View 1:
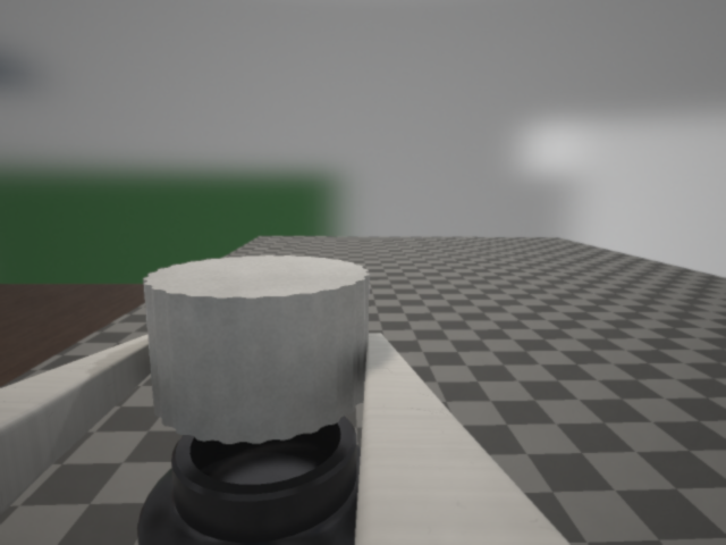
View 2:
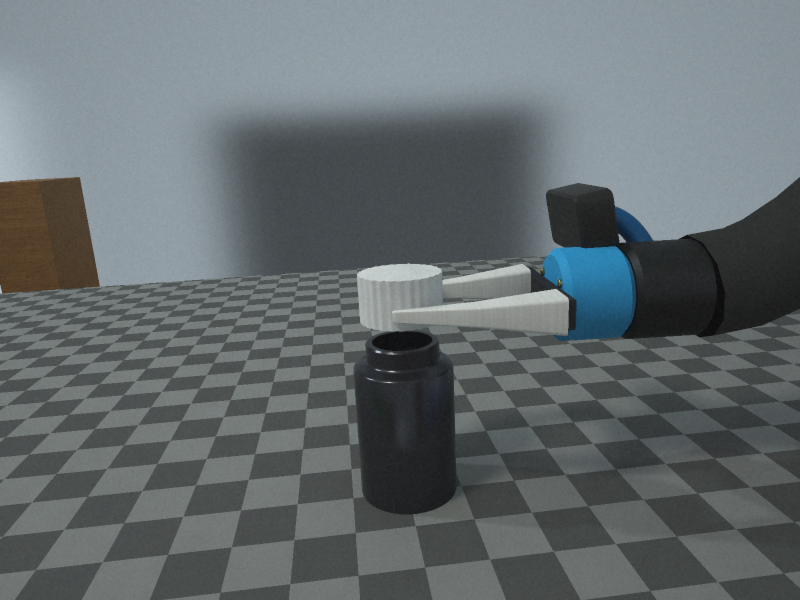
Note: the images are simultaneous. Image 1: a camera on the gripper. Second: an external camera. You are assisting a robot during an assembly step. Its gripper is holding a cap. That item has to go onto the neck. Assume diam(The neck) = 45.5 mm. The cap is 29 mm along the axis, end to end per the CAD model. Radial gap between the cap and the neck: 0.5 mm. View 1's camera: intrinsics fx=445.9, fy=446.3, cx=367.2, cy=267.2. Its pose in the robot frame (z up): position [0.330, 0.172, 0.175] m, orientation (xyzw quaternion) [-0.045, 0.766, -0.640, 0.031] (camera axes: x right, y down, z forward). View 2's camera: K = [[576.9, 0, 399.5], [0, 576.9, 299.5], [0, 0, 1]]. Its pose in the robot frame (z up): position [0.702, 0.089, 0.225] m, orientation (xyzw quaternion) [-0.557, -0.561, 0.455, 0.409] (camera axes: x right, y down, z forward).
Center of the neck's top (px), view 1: [268, 436]
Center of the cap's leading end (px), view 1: [266, 386]
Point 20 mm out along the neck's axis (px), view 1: [265, 362]
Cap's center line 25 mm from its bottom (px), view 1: [262, 288]
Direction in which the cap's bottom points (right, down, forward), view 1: [-0.01, 0.98, 0.18]
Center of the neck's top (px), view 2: [402, 340]
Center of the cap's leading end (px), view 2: [401, 318]
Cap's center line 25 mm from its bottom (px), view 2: [399, 278]
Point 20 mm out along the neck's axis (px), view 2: [400, 309]
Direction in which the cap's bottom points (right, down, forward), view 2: [0.05, 0.97, 0.25]
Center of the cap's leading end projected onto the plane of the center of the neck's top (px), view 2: [402, 340]
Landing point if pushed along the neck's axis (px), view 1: [267, 437]
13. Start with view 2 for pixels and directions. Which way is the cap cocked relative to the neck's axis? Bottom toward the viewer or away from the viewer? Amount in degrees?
0 degrees
